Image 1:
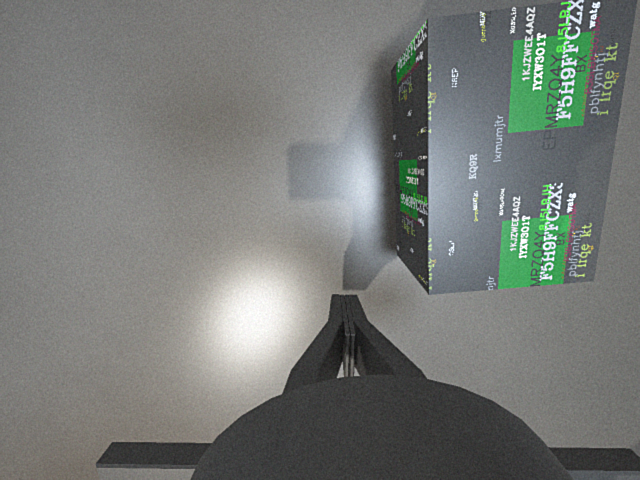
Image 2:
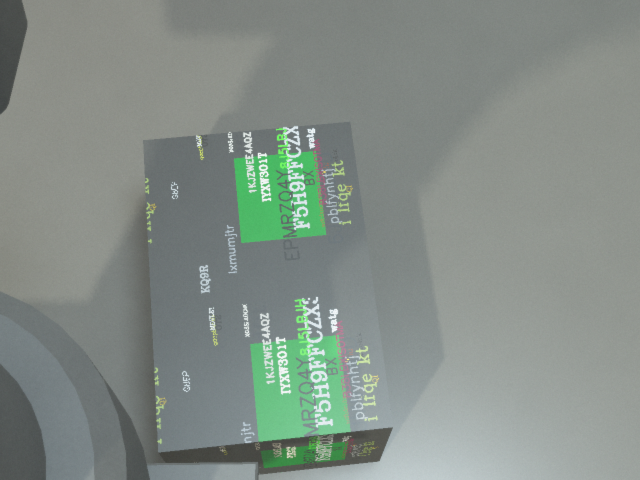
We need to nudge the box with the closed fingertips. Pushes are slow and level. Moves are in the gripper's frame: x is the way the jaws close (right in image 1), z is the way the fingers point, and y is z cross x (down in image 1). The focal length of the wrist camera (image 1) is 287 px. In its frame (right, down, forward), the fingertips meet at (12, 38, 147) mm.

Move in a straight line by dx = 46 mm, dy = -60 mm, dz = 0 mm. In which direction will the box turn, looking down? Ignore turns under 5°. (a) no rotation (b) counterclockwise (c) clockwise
b

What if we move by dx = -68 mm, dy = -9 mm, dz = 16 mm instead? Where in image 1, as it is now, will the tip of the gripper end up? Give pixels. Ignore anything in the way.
(222, 282)

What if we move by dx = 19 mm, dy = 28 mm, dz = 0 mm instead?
(378, 360)
